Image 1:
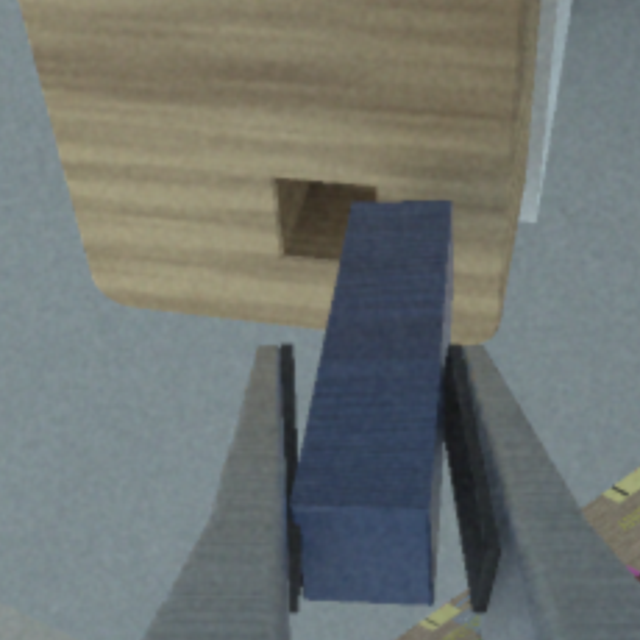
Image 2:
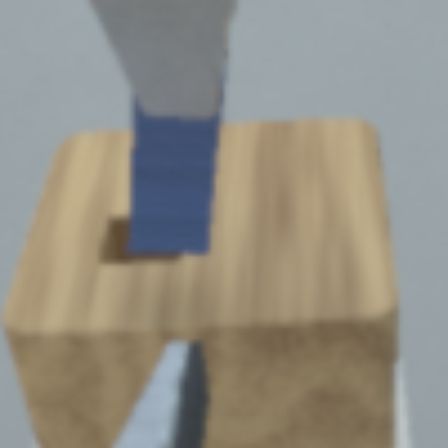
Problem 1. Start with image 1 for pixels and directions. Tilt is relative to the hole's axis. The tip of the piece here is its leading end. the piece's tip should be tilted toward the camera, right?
yes
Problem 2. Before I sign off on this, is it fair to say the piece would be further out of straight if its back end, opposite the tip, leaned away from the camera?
No
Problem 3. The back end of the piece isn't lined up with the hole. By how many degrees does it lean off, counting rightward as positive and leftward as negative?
+3.6°
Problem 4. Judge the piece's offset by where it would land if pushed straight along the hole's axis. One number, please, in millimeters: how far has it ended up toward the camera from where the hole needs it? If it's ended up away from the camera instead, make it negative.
+10.8 mm
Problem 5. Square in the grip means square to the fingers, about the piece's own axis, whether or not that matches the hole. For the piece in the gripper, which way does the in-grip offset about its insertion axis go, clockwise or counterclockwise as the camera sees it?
counterclockwise
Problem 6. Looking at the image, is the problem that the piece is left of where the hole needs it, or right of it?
It's right of it.
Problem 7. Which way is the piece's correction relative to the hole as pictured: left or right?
Left
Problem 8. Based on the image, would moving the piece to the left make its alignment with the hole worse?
No
